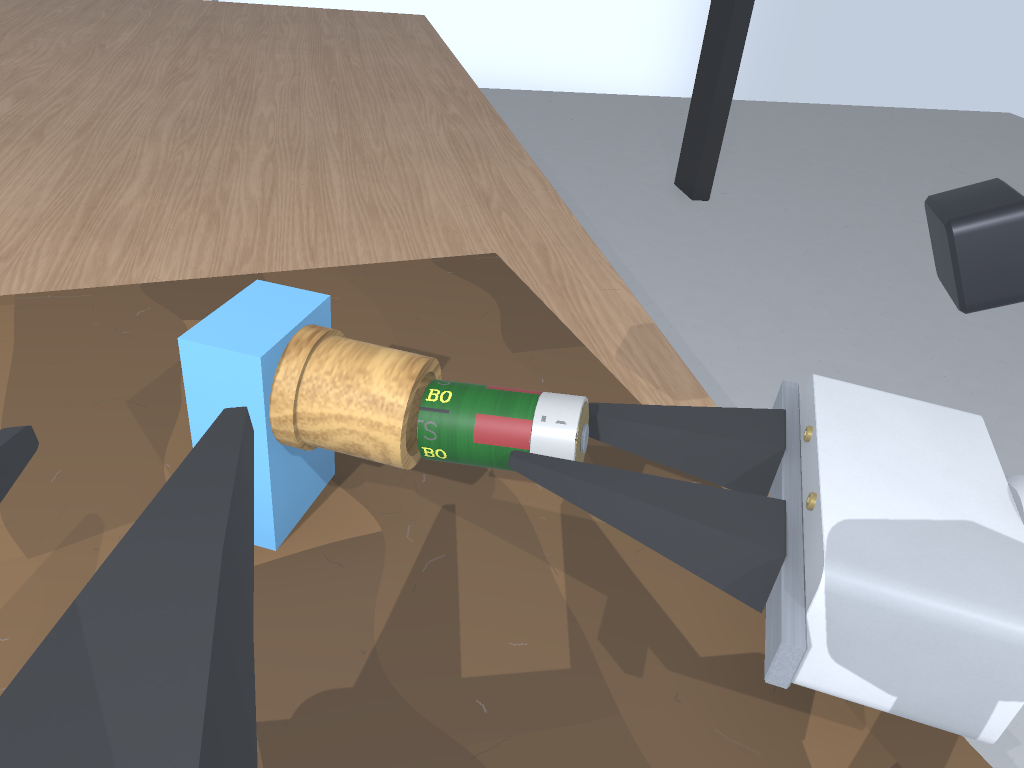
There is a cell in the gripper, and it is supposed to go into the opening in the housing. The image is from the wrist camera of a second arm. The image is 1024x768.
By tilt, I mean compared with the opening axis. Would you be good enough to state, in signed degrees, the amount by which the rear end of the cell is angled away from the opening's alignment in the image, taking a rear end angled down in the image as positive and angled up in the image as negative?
-6.0°
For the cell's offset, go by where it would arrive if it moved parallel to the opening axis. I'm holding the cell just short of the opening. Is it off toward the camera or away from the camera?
It's off away from the camera.
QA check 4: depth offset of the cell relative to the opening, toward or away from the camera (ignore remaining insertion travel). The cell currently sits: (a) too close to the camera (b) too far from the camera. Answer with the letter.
b
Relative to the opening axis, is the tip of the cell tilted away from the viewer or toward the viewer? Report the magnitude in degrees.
Away, 2.9°
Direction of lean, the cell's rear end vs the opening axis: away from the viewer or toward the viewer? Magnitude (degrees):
Toward, 2.9°
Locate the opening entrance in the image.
(421, 413)
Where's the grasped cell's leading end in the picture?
(429, 419)
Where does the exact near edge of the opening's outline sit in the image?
(409, 410)
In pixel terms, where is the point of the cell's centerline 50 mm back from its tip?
(582, 438)
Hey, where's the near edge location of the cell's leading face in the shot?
(417, 416)
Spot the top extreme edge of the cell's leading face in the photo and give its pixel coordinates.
(435, 379)
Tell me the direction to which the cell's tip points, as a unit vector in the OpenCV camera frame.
[-0.97, -0.11, 0.22]
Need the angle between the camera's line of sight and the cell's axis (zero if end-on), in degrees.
71.9°
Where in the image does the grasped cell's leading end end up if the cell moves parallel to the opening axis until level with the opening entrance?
(422, 417)
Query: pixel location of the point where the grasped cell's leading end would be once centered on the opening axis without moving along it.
(429, 415)
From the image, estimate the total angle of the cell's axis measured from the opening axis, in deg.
6.7°
